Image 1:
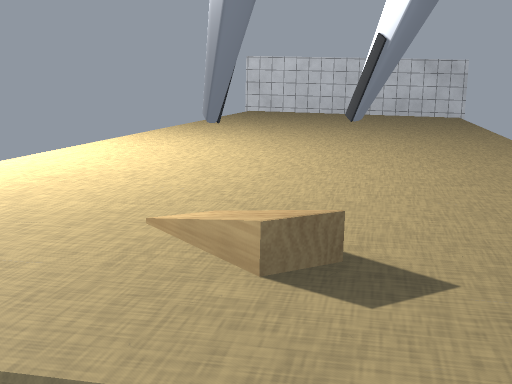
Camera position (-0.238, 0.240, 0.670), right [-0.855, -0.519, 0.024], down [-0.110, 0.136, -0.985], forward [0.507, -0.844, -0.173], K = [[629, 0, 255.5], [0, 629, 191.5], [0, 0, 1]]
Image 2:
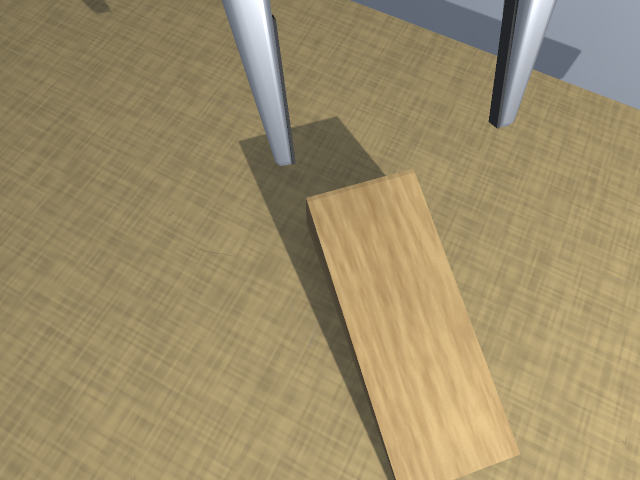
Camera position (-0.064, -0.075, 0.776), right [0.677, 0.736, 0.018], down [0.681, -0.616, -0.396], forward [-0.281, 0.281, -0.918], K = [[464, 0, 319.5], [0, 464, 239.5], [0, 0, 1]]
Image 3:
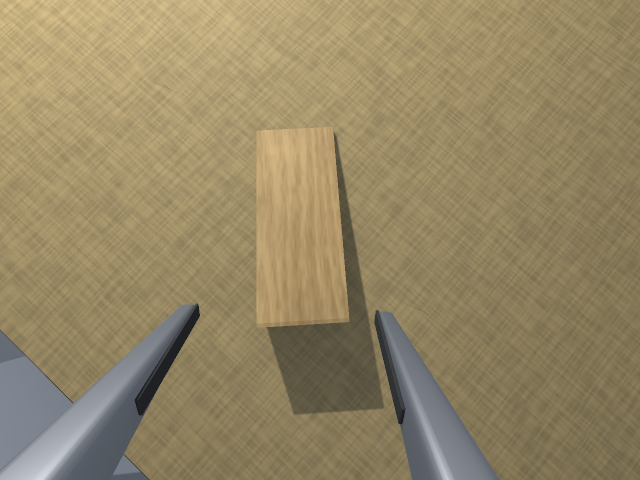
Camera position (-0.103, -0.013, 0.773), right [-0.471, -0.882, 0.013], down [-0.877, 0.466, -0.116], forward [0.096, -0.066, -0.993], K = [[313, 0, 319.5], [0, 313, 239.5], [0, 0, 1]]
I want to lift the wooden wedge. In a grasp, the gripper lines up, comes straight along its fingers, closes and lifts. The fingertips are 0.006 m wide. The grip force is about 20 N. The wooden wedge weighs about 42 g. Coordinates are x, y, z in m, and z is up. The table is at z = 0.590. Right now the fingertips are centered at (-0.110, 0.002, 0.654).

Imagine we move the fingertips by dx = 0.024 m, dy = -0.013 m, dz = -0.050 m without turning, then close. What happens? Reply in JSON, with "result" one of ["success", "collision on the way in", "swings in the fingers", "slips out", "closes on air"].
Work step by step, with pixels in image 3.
Open fingertips: (236, 248) and (356, 253)
Their height above the table: 0.014 m
Way in: clear.
The fingers overlap it by 0.006 m from their tips.
Width at the pads: 0.046 m
Once gripped, the pads press on it about 5° from head-on.
Weight: about 42 g
Center of mass: (300, 244)
The pads can hold that.
Answer: {"result": "success"}

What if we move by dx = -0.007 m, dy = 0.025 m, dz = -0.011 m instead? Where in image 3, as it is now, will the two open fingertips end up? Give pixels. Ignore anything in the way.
(159, 353) and (324, 359)

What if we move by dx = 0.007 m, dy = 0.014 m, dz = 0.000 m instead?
(157, 312) and (333, 318)

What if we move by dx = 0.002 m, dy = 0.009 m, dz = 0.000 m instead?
(174, 317) and (350, 323)

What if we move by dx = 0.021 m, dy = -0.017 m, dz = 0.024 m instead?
(190, 227) and (403, 235)
